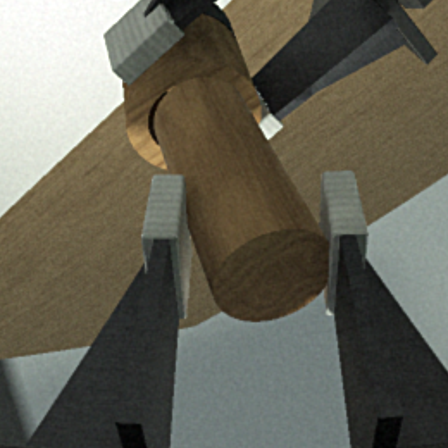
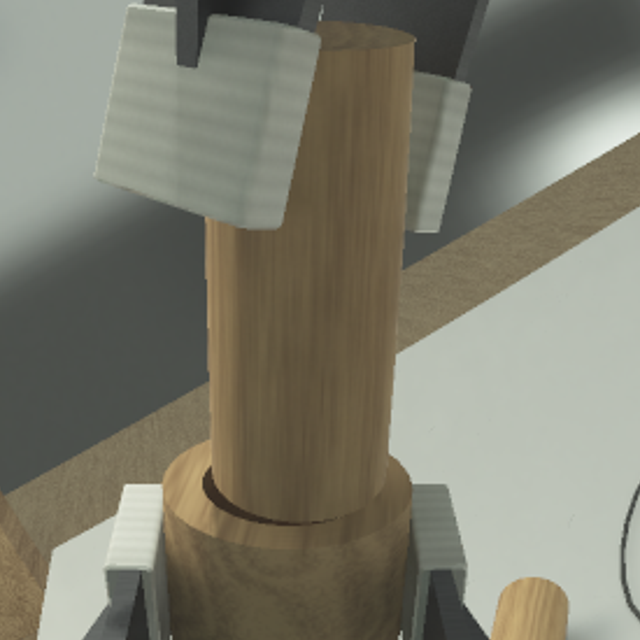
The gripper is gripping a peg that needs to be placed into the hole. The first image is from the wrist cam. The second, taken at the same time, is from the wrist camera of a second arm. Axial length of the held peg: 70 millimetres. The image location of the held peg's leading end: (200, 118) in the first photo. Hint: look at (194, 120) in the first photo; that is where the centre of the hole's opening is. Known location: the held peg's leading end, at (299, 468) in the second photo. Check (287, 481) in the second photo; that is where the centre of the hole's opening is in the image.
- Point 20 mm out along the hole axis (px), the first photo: (203, 161)
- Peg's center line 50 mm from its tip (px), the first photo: (248, 222)
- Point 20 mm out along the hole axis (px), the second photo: (289, 373)
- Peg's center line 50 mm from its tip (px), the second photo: (306, 176)
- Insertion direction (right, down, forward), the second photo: [-0.01, 0.96, 0.29]
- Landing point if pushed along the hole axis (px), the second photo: (298, 491)
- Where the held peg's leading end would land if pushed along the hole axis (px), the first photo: (198, 110)
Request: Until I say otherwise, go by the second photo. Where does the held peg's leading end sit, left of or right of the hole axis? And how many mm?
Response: Right, 1.9 mm
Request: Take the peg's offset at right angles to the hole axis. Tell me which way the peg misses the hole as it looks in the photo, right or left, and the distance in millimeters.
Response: Right, 1.9 millimeters
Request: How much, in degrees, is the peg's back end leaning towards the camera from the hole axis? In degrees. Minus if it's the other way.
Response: 7
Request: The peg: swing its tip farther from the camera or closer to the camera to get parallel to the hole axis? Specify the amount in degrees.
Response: Closer, 7°
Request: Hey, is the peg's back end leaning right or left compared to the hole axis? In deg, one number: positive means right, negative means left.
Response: 0
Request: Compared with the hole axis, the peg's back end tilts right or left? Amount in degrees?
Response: 0°
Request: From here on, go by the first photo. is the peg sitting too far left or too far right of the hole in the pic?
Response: too far right
